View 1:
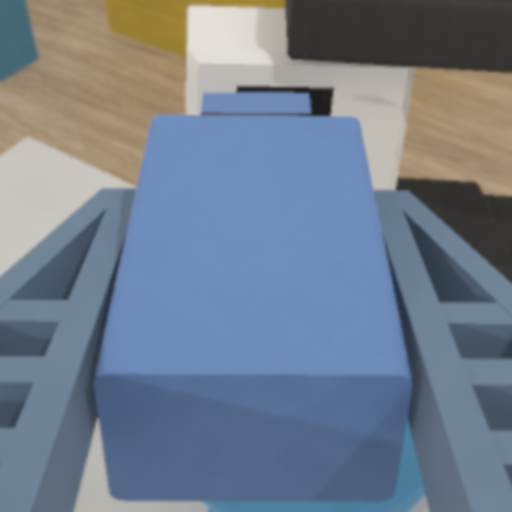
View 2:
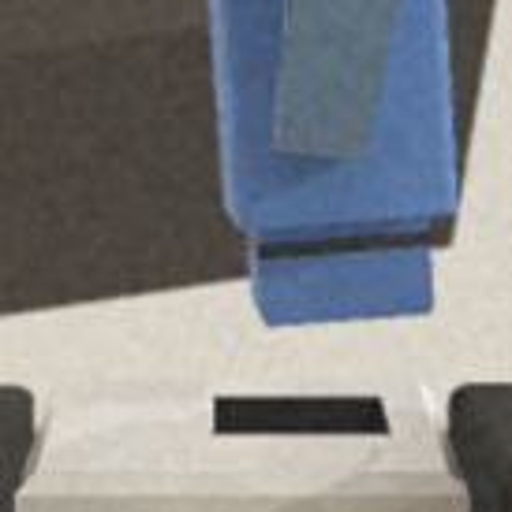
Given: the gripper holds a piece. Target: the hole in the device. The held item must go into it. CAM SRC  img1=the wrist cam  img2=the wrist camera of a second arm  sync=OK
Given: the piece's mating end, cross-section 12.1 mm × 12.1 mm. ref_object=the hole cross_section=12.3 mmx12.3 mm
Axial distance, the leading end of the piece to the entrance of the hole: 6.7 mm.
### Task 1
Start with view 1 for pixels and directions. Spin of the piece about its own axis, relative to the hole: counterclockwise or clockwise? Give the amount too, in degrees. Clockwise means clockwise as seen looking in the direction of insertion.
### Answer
3 deg counterclockwise
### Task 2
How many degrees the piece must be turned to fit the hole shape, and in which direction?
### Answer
3° clockwise
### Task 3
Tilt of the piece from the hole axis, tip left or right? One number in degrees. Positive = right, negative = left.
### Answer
5
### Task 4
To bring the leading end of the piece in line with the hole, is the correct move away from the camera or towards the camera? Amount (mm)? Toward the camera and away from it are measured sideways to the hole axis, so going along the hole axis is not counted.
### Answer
3.8 mm away
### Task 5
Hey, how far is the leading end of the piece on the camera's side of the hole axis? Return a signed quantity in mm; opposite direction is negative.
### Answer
3.8
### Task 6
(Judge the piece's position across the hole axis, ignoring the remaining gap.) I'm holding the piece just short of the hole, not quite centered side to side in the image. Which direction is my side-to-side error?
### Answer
Leftward.
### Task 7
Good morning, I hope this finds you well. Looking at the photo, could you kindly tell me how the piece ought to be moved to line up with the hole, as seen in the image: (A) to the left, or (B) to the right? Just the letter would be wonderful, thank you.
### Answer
B
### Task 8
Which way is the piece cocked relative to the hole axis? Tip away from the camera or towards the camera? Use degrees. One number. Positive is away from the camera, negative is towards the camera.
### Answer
-3
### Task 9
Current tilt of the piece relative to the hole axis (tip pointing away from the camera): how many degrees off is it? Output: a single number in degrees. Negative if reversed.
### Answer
-3
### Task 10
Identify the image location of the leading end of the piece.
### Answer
x=255, y=134
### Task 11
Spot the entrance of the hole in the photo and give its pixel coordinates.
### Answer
x=282, y=129
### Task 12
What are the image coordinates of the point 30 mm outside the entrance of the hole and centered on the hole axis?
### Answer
x=313, y=285
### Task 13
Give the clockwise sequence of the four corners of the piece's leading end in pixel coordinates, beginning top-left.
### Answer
x=206, y=92, x=305, y=93, x=302, y=173, x=208, y=173
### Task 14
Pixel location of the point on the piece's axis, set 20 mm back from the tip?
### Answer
x=254, y=248
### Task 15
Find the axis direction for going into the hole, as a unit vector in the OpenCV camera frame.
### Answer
[-0.08, -0.45, 0.89]
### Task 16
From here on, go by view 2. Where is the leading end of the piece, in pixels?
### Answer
x=340, y=312
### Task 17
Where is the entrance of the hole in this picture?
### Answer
x=299, y=414
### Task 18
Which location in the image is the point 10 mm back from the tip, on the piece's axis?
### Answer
x=331, y=174
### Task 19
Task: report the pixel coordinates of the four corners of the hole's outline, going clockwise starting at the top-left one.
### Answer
x=213, y=395, x=381, y=394, x=392, y=435, x=211, y=436
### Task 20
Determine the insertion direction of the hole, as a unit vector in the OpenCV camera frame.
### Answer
[0.01, 0.97, 0.24]
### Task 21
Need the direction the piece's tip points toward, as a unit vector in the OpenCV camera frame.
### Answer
[0.08, 0.98, 0.17]
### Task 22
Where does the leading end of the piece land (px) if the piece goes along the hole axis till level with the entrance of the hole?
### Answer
x=339, y=401
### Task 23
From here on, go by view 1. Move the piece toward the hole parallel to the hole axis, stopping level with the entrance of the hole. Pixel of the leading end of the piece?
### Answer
x=251, y=108
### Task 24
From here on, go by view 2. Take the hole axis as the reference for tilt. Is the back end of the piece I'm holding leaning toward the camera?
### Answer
No.
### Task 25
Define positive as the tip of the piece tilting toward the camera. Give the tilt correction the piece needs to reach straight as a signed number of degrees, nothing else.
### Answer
-4
